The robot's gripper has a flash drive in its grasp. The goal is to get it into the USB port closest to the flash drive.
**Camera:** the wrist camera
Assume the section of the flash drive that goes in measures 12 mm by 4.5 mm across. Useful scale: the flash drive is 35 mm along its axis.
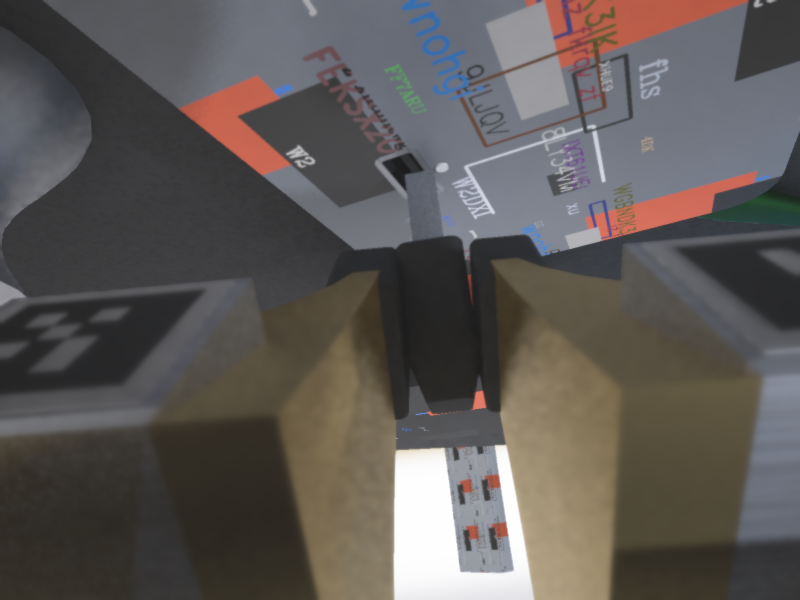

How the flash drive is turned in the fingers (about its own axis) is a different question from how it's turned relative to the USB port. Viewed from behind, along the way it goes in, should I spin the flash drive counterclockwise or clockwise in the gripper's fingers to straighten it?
clockwise
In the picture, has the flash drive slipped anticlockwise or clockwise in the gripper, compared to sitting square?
anticlockwise
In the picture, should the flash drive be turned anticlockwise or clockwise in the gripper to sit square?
clockwise
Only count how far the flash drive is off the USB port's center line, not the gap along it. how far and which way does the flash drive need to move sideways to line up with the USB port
1.6 mm left
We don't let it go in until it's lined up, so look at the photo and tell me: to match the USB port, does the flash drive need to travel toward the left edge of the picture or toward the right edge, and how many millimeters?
Toward the left edge, 1.6 mm
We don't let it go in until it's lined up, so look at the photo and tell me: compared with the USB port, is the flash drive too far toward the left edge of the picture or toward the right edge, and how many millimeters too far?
Toward the right edge, 1.6 mm
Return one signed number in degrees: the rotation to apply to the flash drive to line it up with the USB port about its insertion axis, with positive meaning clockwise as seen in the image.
-16
